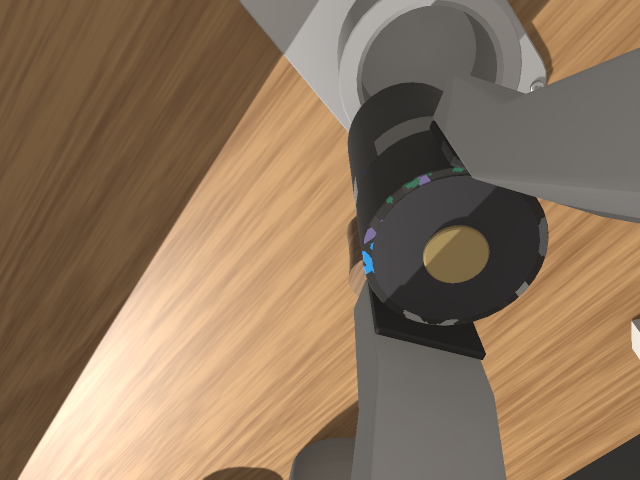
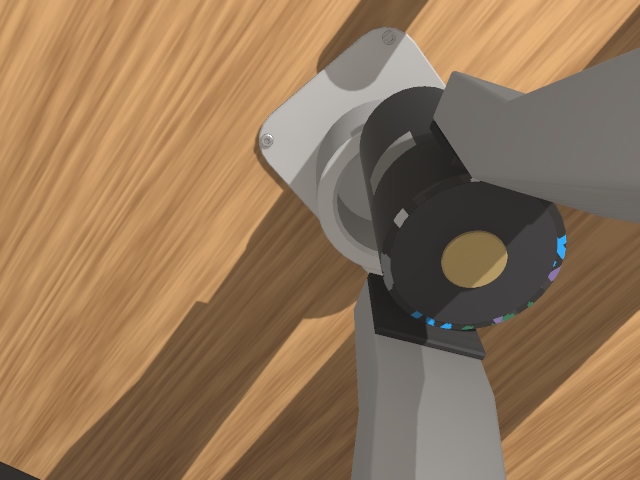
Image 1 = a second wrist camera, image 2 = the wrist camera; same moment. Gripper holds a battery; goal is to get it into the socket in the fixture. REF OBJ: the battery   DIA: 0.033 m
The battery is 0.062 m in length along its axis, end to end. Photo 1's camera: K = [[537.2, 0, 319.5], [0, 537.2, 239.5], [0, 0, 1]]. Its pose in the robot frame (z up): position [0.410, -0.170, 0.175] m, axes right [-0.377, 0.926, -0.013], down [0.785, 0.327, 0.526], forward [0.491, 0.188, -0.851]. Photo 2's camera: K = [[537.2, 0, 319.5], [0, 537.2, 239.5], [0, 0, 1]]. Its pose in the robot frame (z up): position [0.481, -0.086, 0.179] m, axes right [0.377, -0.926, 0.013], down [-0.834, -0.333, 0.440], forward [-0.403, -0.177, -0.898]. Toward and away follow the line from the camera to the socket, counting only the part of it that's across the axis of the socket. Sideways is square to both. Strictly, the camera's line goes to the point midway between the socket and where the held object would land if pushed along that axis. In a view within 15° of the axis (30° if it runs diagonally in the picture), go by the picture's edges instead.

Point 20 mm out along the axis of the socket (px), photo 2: [408, 230]
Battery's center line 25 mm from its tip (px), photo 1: [421, 176]
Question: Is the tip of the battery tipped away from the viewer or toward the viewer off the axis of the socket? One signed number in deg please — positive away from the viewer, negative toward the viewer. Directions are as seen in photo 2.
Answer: -2
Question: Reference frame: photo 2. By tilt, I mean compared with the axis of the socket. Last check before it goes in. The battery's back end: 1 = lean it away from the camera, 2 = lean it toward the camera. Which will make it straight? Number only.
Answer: 2
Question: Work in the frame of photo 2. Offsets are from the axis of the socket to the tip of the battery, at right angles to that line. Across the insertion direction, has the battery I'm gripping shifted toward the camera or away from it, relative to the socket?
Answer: It has shifted toward the camera.
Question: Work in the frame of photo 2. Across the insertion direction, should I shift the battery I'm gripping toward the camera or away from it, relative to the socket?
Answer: I should shift it away from the camera.
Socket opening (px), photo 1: [429, 79]
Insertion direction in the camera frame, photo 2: [-0.01, -0.44, 0.90]
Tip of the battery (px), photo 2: [418, 145]
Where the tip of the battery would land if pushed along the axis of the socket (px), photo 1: [406, 141]
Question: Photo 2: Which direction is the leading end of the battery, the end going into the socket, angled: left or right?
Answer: right
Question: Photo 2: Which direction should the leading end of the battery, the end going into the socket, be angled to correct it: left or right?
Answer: left
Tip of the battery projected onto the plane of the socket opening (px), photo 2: [417, 144]
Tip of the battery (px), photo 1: [406, 142]
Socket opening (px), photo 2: [397, 201]
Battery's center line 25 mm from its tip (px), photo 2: [435, 180]
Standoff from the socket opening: 0.09 cm
